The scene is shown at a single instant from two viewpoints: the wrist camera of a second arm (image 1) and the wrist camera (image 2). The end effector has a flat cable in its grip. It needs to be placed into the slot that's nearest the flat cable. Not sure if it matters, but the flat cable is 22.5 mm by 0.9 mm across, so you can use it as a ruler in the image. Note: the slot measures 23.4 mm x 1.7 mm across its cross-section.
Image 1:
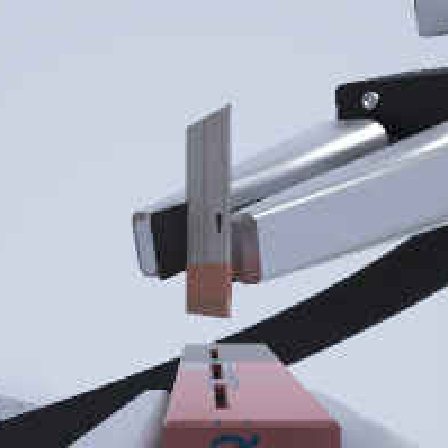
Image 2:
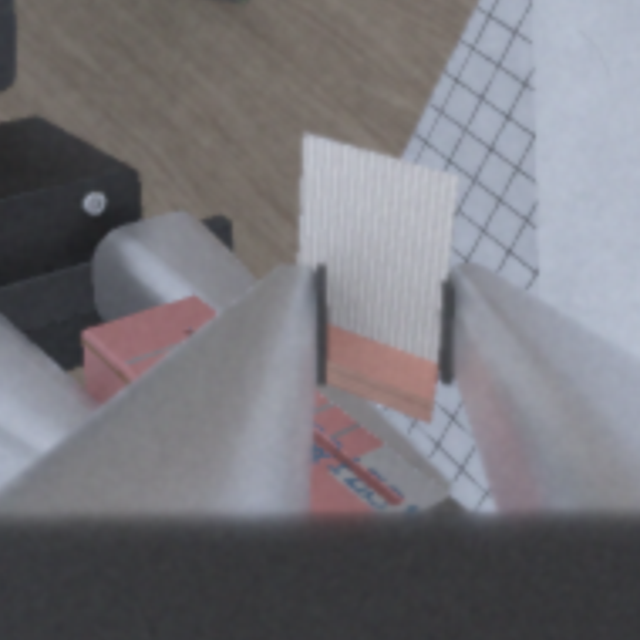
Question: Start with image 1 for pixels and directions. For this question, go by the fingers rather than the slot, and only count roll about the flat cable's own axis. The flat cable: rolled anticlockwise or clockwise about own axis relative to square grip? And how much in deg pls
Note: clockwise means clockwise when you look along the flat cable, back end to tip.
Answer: 31° clockwise

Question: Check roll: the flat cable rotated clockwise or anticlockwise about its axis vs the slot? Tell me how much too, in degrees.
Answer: 20° anticlockwise

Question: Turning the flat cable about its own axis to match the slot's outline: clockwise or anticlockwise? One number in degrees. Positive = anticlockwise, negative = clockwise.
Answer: -20

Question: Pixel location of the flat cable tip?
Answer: (206, 315)

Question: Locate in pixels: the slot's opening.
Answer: (216, 370)

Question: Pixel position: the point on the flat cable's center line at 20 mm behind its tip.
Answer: (206, 210)

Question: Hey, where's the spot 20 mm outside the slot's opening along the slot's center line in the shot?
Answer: (217, 267)

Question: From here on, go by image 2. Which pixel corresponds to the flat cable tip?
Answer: (360, 395)

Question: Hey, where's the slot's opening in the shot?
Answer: (345, 459)

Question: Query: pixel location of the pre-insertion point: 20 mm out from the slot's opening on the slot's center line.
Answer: (354, 344)

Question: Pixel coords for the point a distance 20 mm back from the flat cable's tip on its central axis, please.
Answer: (370, 272)

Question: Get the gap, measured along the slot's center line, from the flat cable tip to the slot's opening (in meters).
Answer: 0.0107

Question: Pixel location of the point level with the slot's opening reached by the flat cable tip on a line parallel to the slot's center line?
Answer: (356, 454)

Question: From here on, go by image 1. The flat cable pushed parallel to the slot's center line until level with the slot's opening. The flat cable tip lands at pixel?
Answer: (206, 370)
